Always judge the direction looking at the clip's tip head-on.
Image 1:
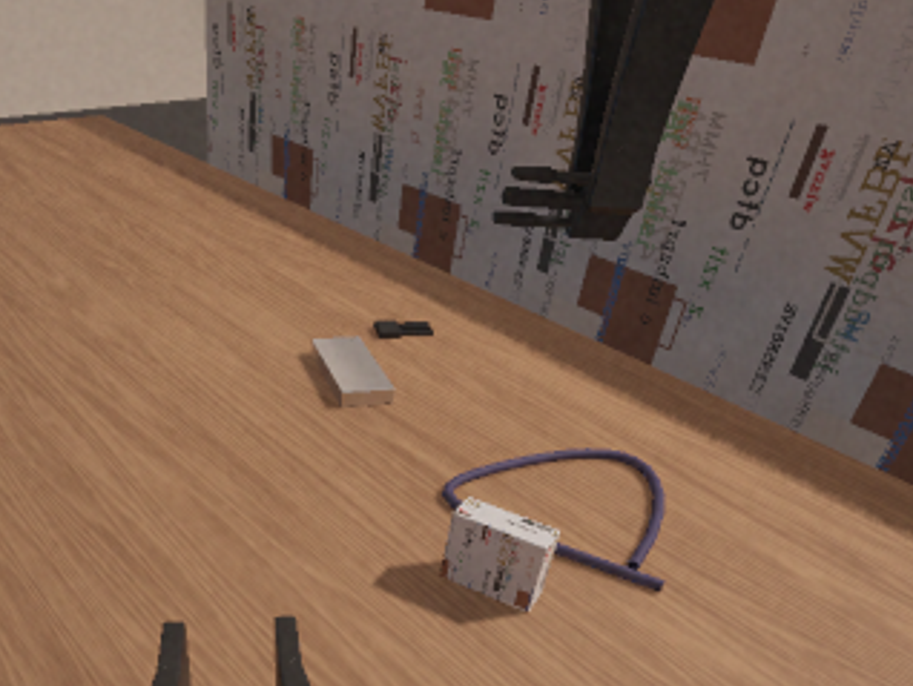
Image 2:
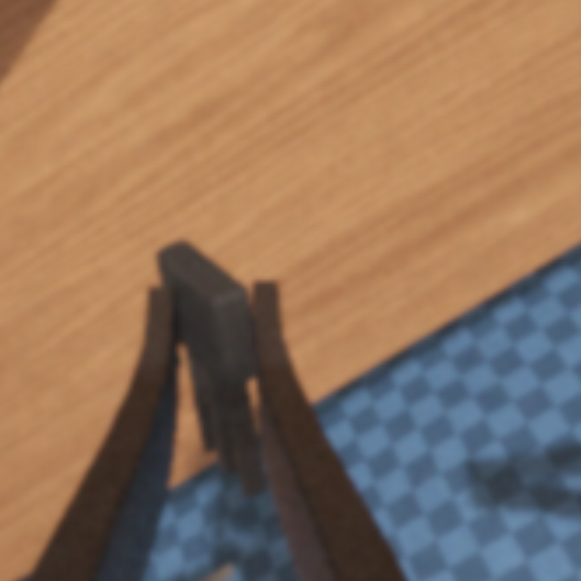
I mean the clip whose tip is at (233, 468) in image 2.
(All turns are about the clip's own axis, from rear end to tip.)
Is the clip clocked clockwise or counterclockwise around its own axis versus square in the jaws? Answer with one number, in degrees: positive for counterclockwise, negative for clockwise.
-29
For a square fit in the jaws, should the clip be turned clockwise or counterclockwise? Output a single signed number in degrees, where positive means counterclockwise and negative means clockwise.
+29
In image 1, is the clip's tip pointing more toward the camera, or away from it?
Toward
